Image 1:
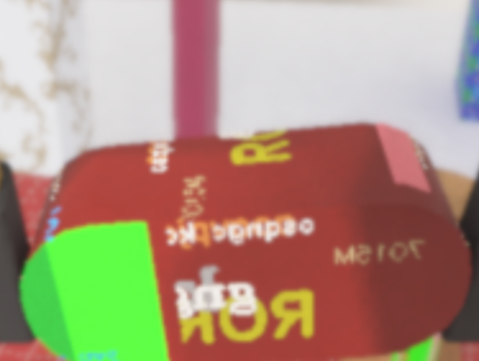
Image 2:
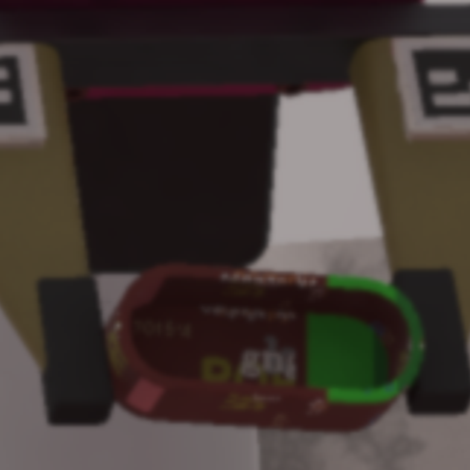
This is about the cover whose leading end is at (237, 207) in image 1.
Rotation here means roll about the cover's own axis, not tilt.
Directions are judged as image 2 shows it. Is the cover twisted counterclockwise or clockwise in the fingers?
Clockwise
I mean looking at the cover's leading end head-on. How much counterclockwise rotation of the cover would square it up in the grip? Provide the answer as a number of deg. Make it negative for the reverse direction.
6
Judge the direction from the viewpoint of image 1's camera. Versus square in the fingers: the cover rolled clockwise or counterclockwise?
Counterclockwise
